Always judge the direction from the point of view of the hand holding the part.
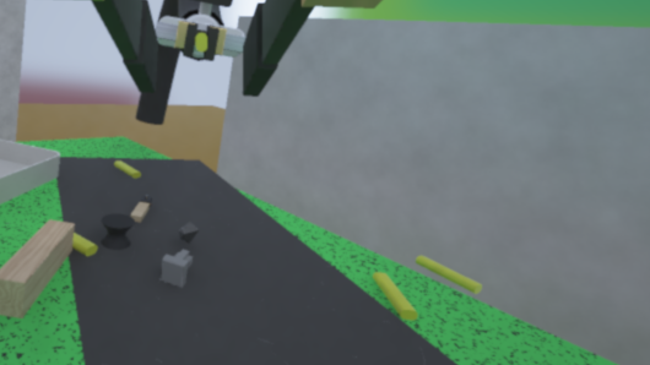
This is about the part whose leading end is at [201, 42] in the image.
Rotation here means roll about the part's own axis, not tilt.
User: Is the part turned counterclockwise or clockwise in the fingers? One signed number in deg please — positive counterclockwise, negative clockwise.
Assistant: -11.9
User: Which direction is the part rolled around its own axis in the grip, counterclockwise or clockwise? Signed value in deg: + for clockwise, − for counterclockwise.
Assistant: 11.9
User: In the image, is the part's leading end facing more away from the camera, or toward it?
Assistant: Toward
